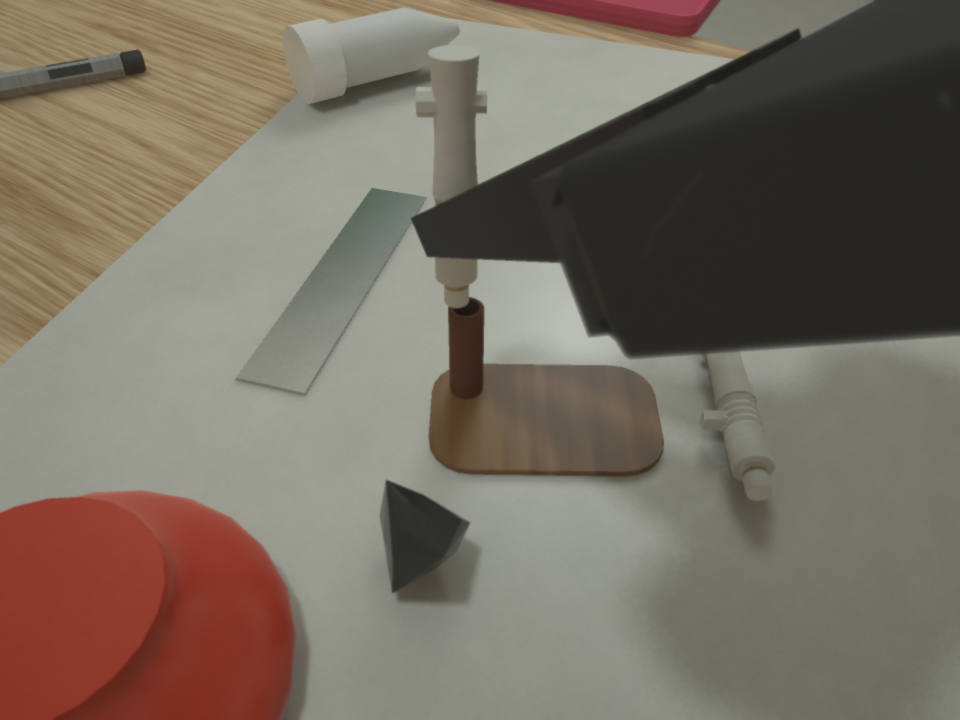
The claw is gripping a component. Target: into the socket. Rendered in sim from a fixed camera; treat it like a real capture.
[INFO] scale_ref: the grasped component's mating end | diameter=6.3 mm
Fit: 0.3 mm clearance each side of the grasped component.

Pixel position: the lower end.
(456, 301)

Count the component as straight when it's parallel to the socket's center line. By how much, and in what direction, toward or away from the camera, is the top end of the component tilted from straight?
7° away from the camera

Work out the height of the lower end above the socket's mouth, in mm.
4

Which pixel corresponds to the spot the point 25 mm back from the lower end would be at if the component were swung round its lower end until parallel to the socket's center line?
(455, 219)

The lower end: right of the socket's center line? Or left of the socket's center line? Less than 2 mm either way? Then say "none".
Left

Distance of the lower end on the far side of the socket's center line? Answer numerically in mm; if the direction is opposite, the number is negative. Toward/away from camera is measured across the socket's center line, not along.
-2

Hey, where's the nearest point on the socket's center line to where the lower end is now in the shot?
(466, 295)

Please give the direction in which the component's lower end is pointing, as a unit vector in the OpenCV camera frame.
[-0.01, 0.80, 0.60]

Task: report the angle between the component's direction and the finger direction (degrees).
60

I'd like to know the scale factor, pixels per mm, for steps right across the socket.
3.8

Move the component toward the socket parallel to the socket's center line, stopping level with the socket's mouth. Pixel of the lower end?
(456, 313)

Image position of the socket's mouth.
(466, 307)

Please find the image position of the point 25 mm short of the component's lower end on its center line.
(455, 212)

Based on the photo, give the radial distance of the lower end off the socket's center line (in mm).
3
